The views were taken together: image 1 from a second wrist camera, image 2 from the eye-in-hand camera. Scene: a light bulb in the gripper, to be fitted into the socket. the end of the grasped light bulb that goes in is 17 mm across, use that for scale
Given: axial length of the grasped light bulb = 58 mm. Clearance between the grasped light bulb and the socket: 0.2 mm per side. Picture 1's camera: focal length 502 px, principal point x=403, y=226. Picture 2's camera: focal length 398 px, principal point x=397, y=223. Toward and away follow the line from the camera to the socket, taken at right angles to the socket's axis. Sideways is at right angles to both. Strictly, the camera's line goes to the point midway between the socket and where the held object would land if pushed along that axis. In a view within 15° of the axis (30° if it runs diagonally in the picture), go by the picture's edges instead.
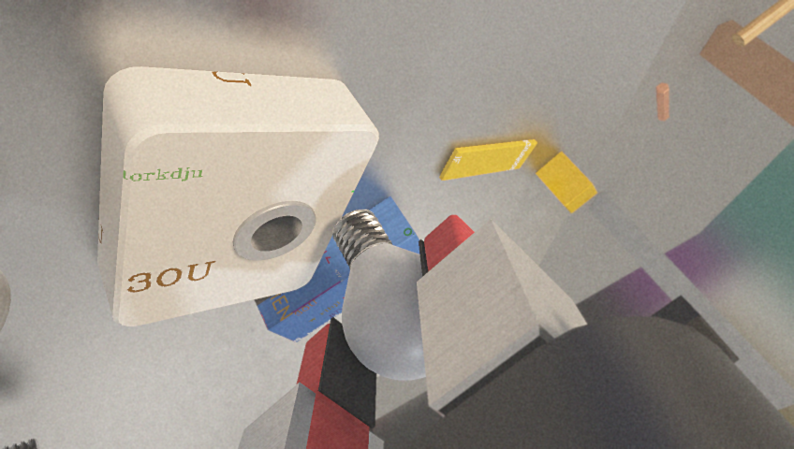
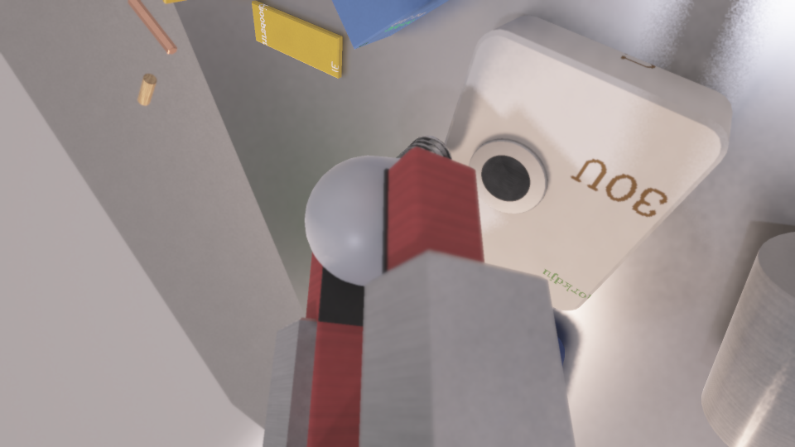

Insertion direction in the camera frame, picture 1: [-0.49, -0.74, 0.46]
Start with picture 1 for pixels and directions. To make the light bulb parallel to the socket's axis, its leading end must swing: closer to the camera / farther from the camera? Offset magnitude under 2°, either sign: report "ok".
Closer
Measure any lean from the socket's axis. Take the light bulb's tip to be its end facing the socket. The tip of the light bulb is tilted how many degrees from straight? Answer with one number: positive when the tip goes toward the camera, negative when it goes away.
-6°
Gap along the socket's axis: 4 mm
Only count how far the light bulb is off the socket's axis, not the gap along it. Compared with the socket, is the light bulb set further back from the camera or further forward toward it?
Further back
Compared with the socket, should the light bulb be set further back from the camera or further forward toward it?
Further forward
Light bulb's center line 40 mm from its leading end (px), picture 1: x=405, y=317
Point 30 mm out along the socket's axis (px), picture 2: x=463, y=225
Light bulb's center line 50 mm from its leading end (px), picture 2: x=349, y=243
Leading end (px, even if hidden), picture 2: x=432, y=155
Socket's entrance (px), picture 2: x=504, y=179
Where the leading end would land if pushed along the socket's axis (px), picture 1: x=348, y=217
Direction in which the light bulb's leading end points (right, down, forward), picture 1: [-0.45, -0.70, 0.55]
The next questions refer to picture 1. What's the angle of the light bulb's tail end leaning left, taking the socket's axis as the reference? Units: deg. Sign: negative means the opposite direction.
2
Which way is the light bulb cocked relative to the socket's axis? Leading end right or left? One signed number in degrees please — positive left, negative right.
-2
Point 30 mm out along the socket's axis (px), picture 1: x=315, y=309
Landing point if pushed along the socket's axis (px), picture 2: x=437, y=151
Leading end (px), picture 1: x=353, y=225
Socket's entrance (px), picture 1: x=277, y=234
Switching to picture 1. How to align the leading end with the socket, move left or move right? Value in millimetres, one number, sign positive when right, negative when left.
-24
